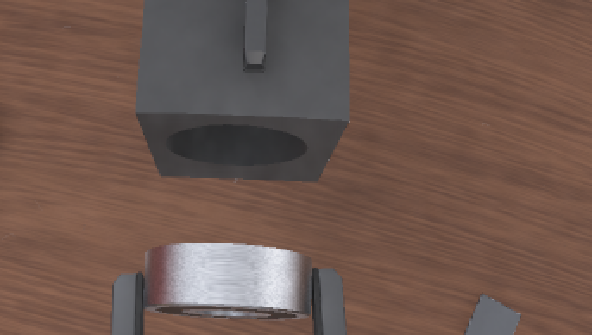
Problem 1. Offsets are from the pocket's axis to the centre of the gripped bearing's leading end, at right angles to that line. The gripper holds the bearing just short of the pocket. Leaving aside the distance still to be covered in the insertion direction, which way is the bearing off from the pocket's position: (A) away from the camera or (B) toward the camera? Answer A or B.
B
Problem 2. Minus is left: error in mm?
-0.6 mm
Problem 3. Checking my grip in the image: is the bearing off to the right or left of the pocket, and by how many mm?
Left, 0.6 mm
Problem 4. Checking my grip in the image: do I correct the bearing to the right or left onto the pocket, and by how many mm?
Right, 0.6 mm
